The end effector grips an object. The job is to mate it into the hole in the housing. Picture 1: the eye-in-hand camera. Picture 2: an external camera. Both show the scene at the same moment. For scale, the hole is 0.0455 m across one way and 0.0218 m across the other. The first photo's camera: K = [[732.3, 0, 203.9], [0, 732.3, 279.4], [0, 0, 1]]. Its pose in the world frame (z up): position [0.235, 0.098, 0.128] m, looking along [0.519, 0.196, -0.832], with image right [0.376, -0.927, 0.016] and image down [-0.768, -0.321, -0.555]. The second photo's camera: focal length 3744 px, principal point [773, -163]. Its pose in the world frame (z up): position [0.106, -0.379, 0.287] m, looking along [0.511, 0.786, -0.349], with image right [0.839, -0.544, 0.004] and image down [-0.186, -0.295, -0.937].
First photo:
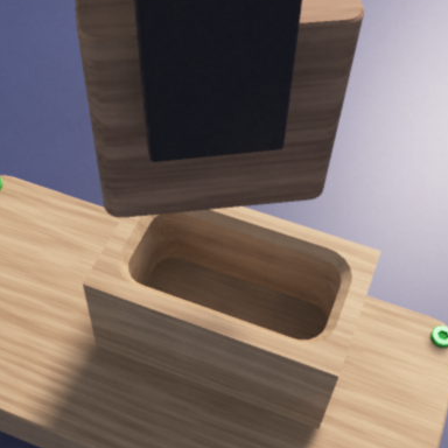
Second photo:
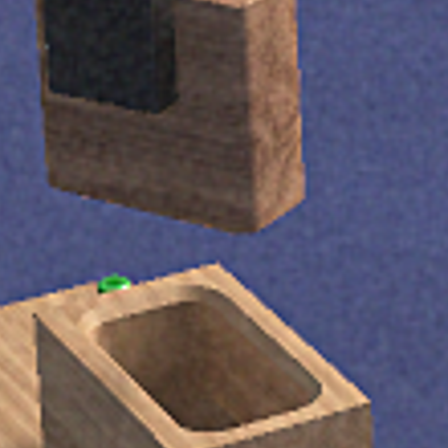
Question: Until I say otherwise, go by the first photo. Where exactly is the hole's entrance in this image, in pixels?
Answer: [234, 267]
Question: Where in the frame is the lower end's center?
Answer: [210, 174]
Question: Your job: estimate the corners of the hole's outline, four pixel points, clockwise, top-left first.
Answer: [159, 200], [348, 262], [319, 342], [118, 271]
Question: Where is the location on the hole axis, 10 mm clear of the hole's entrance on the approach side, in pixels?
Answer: [237, 239]
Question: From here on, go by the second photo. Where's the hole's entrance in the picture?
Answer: [198, 355]
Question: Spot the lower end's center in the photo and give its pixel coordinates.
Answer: [175, 191]
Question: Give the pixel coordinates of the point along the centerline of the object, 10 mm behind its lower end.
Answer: [171, 135]
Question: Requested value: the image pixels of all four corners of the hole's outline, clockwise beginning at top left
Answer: [79, 317], [200, 284], [321, 396], [195, 432]
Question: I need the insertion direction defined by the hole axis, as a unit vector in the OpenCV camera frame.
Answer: [0.00, 0.94, 0.35]
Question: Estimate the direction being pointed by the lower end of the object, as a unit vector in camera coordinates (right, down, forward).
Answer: [0.00, 0.94, 0.35]
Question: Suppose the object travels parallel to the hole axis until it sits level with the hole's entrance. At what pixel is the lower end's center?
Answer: [183, 339]
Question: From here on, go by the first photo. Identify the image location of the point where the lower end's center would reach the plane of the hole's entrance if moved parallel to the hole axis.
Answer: [208, 256]
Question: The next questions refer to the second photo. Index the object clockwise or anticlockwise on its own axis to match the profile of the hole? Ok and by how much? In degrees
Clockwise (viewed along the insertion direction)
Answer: 30 degrees clockwise
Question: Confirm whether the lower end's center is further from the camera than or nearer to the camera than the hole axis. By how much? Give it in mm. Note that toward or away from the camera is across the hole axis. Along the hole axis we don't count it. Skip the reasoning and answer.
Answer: 6 mm further
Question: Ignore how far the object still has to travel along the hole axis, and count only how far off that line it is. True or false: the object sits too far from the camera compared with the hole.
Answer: True
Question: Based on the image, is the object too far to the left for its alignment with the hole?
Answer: Yes
